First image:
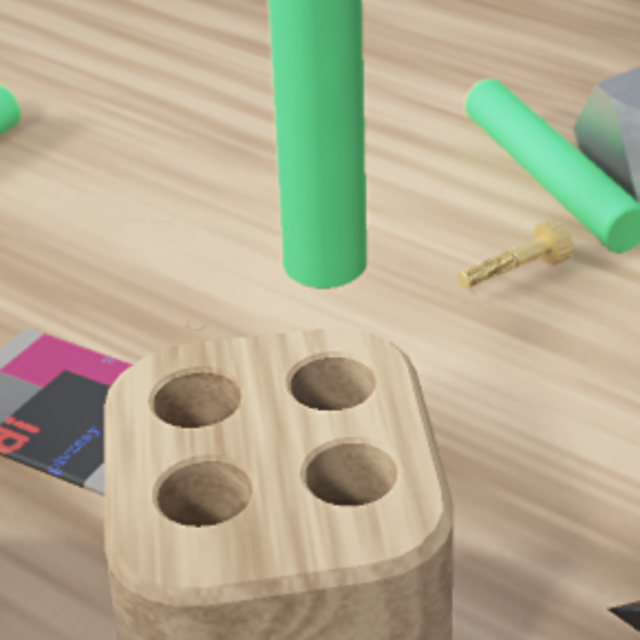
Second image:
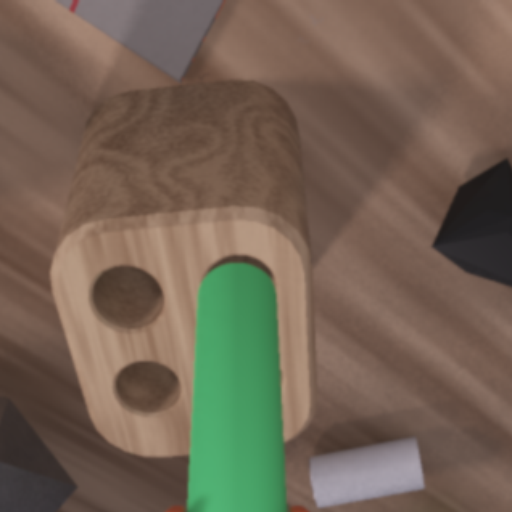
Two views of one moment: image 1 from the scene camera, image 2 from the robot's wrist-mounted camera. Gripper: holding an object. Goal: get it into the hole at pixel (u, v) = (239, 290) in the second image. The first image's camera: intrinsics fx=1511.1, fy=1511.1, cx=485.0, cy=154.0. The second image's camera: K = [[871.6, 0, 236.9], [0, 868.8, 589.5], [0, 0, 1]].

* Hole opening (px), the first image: x=332, y=380
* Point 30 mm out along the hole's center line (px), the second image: x=240, y=405
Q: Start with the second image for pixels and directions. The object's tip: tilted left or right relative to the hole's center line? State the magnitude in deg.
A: 0°
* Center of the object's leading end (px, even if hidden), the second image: x=237, y=296
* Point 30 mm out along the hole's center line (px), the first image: x=326, y=203
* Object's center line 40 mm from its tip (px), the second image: x=237, y=486
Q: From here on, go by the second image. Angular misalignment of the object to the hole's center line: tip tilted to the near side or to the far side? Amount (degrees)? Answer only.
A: Near side, 1°
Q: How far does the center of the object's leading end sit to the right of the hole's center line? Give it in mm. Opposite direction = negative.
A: 0
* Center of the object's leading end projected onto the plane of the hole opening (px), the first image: x=328, y=346
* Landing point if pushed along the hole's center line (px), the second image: x=237, y=246
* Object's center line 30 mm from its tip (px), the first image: x=318, y=82
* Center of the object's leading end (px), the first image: x=325, y=266
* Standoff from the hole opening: 14 mm
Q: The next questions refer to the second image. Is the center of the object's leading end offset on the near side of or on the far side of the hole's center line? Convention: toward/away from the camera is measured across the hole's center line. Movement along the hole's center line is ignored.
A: Near side
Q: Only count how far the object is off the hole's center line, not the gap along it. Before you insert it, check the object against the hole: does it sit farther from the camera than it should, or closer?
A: Closer
